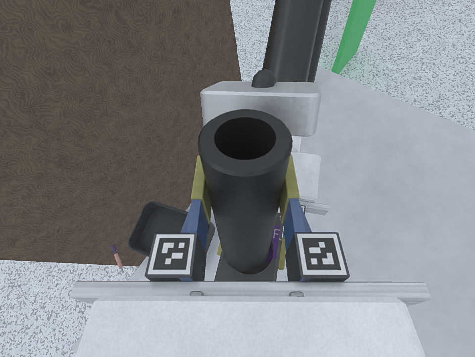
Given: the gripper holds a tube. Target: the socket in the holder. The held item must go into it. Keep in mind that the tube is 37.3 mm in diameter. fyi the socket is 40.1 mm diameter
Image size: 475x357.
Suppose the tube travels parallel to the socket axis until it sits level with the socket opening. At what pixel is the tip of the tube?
(246, 251)
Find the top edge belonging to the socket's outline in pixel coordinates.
(249, 226)
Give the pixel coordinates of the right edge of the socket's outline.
(273, 248)
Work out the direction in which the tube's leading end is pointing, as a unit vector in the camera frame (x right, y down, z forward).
[0.03, 0.60, 0.80]
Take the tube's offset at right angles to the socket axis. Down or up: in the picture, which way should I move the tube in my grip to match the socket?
up
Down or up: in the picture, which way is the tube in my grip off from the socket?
down
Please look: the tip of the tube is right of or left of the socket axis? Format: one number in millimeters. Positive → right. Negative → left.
-3.0
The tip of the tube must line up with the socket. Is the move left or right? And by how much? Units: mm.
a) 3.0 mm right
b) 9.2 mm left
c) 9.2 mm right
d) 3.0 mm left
a
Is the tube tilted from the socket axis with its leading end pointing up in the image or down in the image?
down
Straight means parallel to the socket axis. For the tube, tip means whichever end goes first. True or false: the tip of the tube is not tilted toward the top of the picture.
True
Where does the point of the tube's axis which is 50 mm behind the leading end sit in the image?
(245, 219)
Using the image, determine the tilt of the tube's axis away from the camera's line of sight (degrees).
20.2°
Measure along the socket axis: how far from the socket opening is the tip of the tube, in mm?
Unclear when looking along the axis: roughly 0 to 15 mm. A side view would help.
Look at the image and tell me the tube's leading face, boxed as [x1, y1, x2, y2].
[222, 226, 268, 271]
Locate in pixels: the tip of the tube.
(245, 247)
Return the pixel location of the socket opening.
(249, 249)
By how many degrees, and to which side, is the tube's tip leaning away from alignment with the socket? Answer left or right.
4.4 degrees, left
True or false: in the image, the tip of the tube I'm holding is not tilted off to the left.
False
